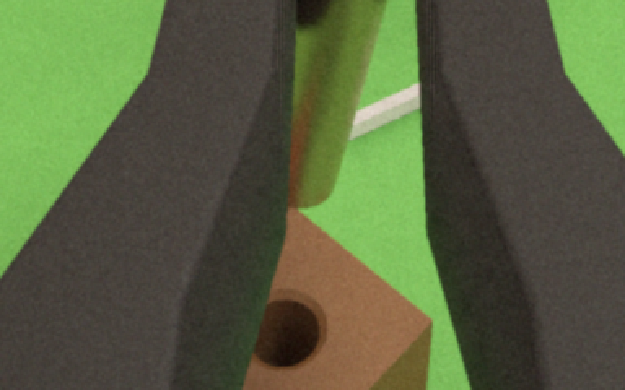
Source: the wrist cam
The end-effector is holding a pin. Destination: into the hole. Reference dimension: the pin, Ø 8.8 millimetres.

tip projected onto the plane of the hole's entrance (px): [305, 294]
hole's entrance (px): [283, 328]
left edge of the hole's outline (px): [247, 332]
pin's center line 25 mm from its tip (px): [332, 29]
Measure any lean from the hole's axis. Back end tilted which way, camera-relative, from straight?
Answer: Toward the camera.
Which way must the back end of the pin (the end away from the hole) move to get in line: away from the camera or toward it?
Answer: Away from the camera
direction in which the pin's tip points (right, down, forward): [-0.17, 0.70, 0.69]
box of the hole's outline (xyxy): [247, 295, 319, 363]
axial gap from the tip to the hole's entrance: 26.3 mm
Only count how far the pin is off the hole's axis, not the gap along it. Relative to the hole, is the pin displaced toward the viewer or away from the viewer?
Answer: Away from the viewer
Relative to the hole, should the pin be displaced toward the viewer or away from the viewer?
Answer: Toward the viewer
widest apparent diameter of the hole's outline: 73 px
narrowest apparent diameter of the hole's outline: 67 px
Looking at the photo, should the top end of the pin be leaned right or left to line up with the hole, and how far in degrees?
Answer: Left, 10°
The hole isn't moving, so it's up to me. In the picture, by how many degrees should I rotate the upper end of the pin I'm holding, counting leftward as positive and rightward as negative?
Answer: 10°
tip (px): [298, 174]
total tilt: 10°
